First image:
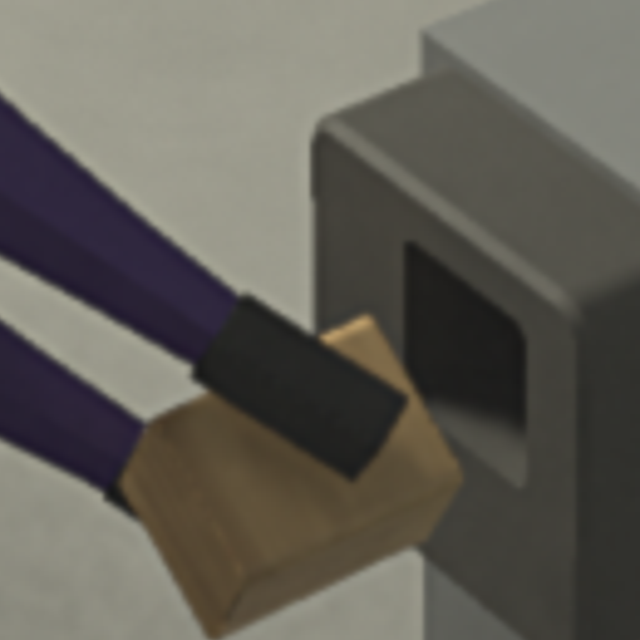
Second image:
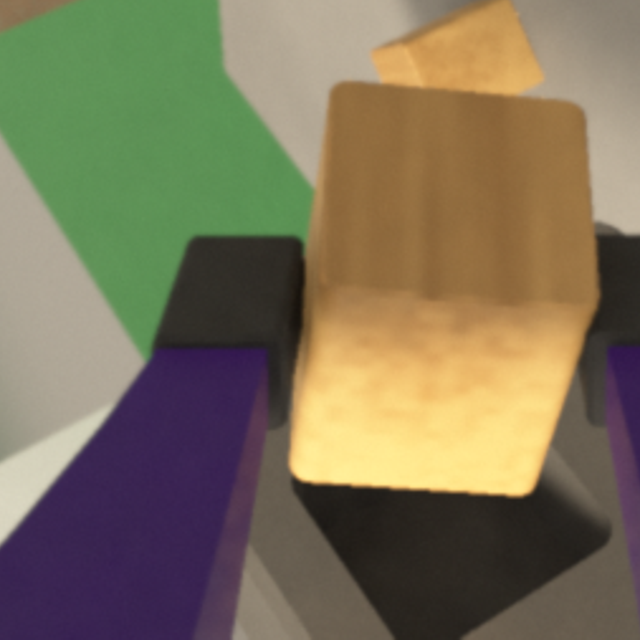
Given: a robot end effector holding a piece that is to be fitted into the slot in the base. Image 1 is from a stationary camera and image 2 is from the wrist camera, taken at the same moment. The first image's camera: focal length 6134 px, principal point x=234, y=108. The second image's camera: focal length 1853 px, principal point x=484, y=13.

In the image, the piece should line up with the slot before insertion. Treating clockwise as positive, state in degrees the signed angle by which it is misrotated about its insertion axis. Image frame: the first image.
+33°
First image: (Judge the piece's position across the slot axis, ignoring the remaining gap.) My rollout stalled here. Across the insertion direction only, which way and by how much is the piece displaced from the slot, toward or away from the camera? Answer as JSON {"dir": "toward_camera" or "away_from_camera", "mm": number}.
{"dir": "toward_camera", "mm": 4}
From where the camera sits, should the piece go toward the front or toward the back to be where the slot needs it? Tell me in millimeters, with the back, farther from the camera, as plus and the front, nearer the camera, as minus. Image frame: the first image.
+4 mm
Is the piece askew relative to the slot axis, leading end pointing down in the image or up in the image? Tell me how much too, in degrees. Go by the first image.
1° up
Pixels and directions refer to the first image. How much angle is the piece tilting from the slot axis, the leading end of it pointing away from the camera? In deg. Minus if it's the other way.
-8
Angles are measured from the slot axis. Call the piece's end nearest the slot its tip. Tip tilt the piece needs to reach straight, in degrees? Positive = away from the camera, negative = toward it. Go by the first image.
+8°
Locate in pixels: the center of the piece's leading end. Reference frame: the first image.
x=398, y=428
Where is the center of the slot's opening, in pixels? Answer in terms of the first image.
x=464, y=363
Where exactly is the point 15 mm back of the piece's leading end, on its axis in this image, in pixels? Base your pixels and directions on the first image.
x=283, y=483
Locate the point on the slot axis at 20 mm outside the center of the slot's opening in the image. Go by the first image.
x=320, y=426
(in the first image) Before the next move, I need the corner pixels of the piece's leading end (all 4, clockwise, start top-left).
x=370, y=310, x=467, y=477, x=426, y=543, x=332, y=381
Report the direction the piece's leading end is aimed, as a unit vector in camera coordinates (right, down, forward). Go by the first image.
[0.86, -0.39, 0.34]
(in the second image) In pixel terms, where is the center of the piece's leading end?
x=414, y=383
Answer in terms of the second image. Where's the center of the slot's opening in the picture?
x=450, y=504
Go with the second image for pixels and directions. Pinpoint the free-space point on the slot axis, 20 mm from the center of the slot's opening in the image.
x=452, y=385
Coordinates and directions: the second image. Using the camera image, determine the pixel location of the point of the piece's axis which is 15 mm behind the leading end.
x=437, y=285
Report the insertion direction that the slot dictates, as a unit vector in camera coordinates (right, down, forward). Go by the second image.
[-0.02, 0.70, 0.71]
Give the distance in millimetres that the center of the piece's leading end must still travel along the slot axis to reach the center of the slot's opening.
13 mm
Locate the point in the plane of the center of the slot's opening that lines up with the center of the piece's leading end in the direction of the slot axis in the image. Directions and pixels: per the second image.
x=415, y=461
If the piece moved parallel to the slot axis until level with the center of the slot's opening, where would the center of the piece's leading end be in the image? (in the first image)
x=494, y=385
